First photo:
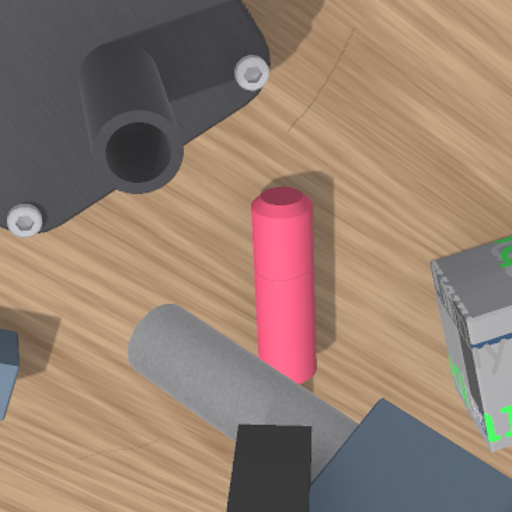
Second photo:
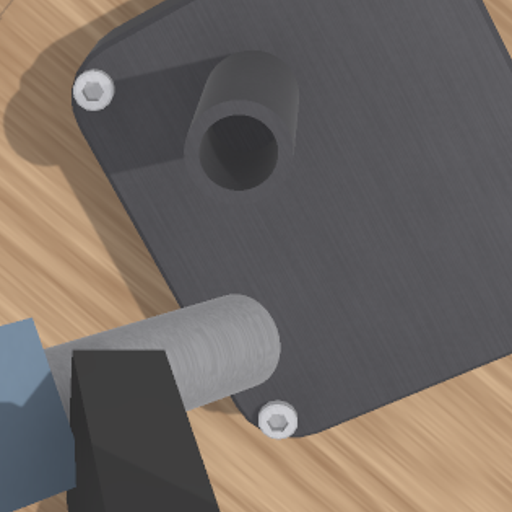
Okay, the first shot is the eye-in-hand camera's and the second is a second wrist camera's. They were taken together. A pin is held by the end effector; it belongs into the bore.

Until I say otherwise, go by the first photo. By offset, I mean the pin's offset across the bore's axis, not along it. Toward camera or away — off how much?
3.0 mm toward the camera.

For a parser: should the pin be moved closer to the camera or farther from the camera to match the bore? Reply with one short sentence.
It should be moved farther from the camera.

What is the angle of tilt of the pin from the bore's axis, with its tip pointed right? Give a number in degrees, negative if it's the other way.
-31

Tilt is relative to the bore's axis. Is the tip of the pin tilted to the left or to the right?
The tip is tilted to the left.

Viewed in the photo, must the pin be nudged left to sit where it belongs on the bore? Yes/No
No

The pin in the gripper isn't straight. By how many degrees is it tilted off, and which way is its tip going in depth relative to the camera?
11°, tip toward the camera

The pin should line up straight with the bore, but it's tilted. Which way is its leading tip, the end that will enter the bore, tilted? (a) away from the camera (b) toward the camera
b
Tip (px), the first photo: (158, 338)
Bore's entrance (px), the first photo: (138, 152)
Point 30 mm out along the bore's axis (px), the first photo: (161, 238)
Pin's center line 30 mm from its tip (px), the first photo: (342, 464)
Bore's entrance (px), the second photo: (238, 153)
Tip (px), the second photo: (239, 340)
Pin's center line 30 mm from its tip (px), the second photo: (27, 411)
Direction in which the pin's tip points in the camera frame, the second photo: [0.73, -0.17, 0.66]
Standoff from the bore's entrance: 60.0 mm
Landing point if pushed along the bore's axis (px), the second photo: (265, 172)
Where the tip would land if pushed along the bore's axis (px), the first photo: (113, 140)
